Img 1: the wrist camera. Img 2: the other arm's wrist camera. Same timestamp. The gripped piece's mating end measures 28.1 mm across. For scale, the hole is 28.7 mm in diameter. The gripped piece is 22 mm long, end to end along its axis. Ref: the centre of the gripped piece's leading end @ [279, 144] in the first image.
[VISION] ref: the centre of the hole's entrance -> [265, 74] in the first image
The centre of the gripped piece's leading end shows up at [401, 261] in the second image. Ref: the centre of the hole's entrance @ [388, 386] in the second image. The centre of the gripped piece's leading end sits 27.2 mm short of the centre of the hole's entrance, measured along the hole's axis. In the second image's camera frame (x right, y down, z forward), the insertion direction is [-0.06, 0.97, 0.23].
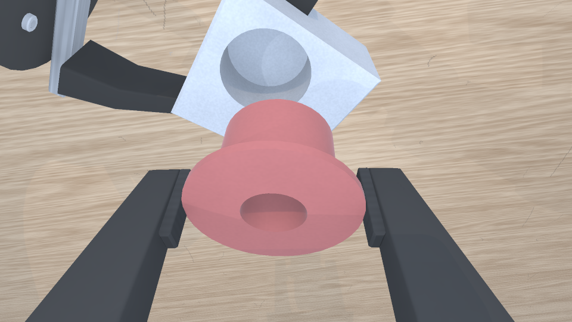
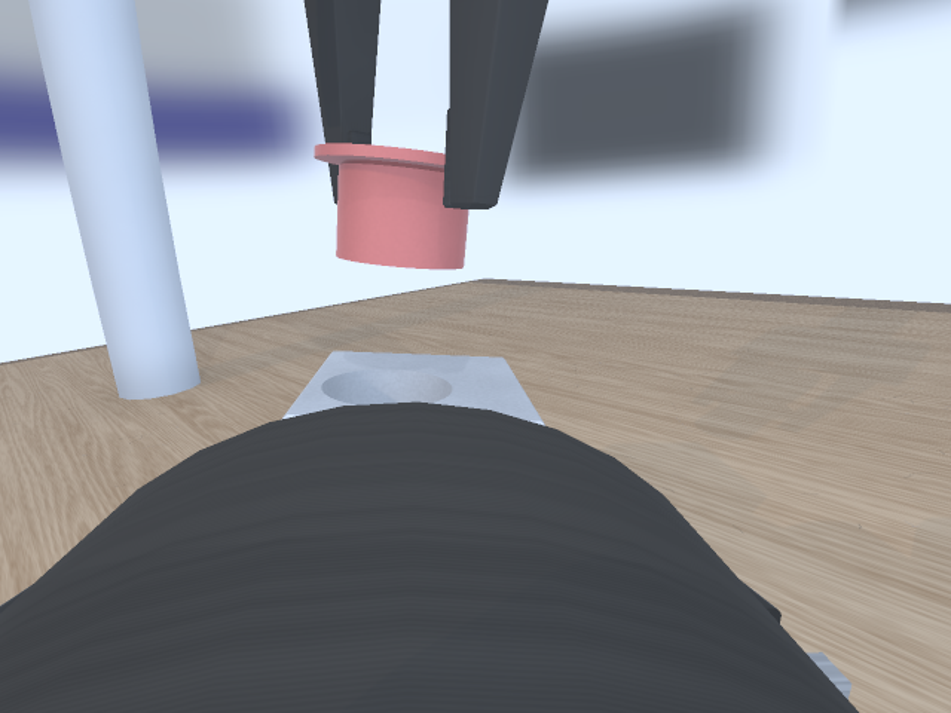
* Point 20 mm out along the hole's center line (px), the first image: [262, 112]
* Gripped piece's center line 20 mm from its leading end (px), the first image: [274, 207]
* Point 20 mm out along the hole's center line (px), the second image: [390, 296]
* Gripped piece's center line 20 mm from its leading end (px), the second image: [406, 166]
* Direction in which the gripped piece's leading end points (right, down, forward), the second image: [-0.10, 0.96, 0.25]
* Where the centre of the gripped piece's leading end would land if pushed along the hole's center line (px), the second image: [397, 378]
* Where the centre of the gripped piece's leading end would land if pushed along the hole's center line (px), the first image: [280, 88]
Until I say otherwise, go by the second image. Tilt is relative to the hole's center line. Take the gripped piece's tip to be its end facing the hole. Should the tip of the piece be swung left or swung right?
It should be swung right.
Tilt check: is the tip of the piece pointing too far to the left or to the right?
left
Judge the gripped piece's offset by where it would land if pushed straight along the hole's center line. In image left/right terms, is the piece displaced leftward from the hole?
No
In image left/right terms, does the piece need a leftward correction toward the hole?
Yes
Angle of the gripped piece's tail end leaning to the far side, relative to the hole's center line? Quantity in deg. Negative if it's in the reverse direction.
-1.4
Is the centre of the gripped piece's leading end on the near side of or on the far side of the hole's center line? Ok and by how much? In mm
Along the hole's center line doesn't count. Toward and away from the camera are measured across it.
Far side, 6 mm
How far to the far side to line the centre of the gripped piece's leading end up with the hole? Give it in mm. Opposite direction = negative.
-6
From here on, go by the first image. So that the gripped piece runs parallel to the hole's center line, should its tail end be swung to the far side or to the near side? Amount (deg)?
Near side, 1.0°
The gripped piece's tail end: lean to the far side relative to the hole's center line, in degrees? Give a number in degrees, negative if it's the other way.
1.0
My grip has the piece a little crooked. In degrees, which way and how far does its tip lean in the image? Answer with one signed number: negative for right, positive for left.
-2.0°
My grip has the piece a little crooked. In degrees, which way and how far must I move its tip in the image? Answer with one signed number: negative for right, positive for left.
2.0°
